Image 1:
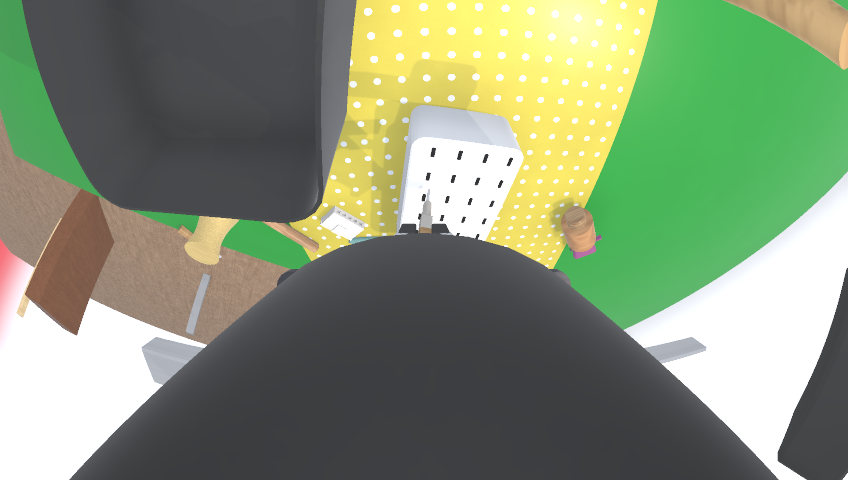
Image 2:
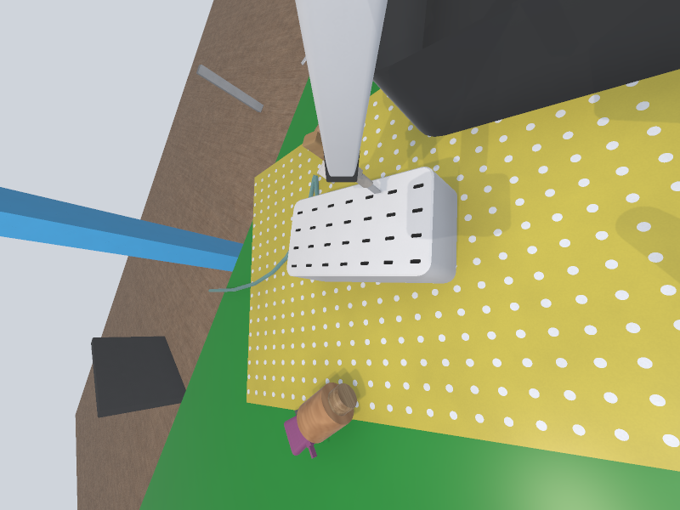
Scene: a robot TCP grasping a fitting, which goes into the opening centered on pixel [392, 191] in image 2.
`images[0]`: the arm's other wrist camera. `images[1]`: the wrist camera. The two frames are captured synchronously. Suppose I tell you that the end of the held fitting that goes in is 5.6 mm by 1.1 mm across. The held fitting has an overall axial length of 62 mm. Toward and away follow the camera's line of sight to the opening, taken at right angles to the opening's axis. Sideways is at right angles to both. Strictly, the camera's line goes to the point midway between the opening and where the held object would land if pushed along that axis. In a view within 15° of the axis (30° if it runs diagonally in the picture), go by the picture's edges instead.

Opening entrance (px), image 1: [428, 176]
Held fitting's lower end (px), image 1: [428, 191]
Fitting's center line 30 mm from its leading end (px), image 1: [425, 229]
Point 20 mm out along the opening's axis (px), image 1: [429, 199]
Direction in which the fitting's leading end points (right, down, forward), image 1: [0.07, -0.79, 0.61]
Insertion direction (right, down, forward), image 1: [-0.03, -0.80, 0.60]
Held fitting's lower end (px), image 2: [377, 192]
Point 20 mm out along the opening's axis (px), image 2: [374, 180]
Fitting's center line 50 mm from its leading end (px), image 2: [326, 151]
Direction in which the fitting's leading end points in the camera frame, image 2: [0.65, 0.29, 0.70]
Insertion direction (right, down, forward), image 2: [0.66, 0.18, 0.73]
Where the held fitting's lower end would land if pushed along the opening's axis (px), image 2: [382, 195]
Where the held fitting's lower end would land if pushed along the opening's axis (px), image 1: [428, 185]
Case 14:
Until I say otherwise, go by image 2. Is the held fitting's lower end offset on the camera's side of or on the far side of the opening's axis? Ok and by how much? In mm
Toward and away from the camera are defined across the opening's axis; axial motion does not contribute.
Far side, 5.2 mm
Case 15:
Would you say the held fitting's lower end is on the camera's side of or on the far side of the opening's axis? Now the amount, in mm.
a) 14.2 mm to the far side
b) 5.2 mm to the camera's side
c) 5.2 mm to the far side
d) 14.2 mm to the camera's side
c
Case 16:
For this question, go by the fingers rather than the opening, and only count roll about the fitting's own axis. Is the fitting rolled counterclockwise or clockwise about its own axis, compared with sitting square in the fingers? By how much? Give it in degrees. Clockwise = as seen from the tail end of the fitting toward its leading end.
Can't tell exactly from this view: somewhere between 20 deg clockwise and 9 deg counterclockwise. A closer look or another angle would help.
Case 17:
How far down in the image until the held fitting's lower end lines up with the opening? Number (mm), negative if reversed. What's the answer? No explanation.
-5.1
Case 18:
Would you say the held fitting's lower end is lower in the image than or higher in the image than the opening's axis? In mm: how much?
Lower, 5.1 mm
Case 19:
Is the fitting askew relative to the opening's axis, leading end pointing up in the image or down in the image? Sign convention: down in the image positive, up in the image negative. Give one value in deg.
5
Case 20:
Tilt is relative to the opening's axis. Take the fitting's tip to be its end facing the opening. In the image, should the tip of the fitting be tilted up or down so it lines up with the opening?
up
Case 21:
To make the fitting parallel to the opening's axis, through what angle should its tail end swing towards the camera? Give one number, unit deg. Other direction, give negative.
4
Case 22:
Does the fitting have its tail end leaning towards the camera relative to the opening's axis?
No
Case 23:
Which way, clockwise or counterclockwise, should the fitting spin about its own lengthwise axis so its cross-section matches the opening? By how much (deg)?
Can't tell exactly from this view: somewhere between 18 deg clockwise and 11 deg counterclockwise. A closer look or another angle would help.
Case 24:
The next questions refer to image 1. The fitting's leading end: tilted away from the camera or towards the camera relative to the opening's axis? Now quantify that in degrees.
Away, 1 deg
